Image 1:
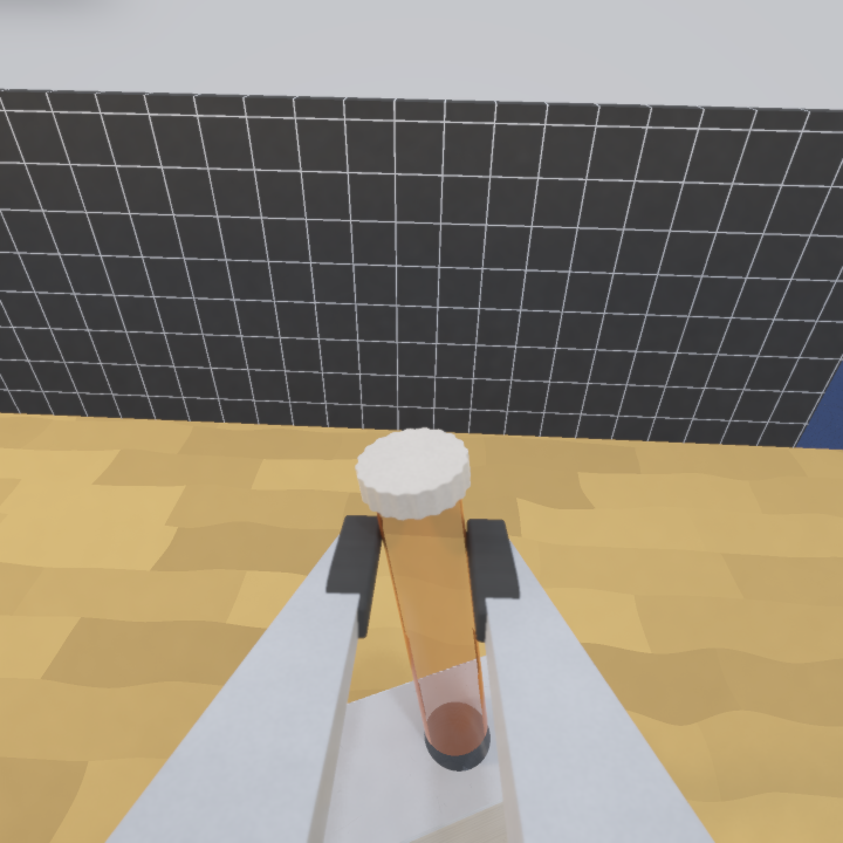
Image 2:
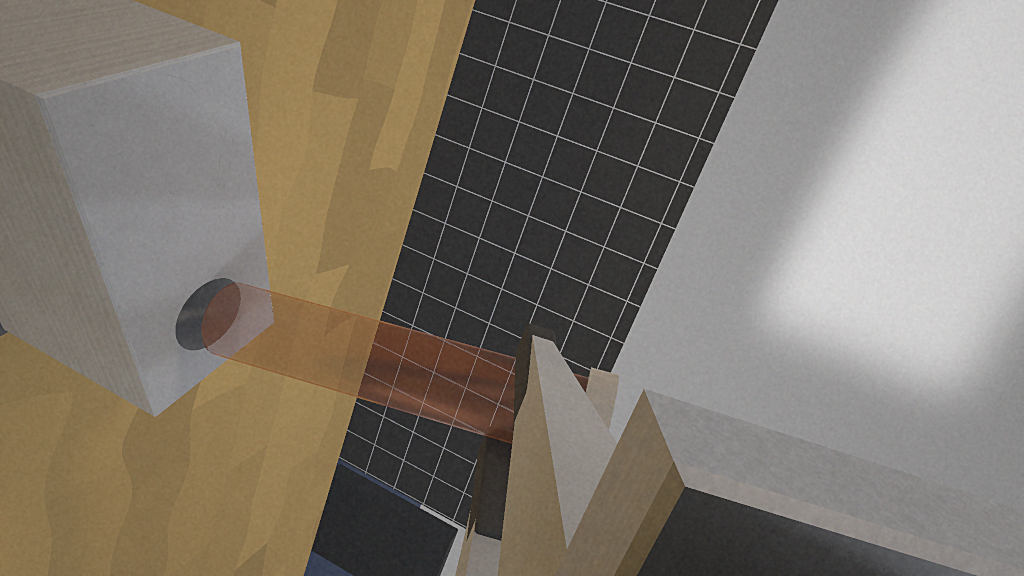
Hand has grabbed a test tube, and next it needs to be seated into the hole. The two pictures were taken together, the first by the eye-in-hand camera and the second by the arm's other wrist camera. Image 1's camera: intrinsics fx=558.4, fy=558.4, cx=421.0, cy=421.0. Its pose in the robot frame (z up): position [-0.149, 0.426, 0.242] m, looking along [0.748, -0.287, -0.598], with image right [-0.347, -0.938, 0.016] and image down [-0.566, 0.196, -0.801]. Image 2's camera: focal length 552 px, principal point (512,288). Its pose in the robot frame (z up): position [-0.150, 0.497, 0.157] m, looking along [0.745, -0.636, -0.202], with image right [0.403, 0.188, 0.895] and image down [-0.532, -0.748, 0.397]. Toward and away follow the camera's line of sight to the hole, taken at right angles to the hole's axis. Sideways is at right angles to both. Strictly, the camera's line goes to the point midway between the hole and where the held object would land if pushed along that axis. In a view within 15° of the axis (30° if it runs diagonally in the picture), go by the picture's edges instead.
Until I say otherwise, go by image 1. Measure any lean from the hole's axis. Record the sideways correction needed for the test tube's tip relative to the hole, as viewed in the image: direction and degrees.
Left, 9.0°
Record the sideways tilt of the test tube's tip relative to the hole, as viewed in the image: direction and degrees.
Right, 9.0°
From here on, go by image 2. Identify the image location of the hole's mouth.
(210,314)
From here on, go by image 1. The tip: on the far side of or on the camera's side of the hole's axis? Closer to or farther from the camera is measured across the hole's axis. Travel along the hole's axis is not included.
far side
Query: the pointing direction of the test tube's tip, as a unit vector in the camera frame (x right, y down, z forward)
[0.13, 0.85, 0.51]
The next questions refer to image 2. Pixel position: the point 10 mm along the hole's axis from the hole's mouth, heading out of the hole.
(240,330)
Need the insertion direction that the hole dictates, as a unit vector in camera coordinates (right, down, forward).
[-0.90, -0.40, 0.20]
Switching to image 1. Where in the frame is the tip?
(456,724)
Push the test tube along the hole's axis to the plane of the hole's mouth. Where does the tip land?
(455,731)
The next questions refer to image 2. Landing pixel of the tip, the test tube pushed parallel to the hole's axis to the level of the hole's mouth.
(213,311)
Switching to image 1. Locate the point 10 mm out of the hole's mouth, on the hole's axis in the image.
(459,719)
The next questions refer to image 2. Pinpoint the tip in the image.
(226,318)
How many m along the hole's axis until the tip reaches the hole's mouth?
0.0043 m
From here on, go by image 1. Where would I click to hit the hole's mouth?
(457,734)
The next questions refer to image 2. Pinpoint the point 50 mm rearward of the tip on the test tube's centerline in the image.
(404,368)
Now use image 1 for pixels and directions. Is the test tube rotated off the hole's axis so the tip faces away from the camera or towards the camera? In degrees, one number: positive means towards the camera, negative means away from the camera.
4.1
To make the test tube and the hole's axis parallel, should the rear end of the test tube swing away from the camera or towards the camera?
towards
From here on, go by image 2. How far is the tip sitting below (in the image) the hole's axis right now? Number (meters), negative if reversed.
-0.0011
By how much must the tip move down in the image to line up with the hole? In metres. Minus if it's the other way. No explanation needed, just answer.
0.0011
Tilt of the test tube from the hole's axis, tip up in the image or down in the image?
down
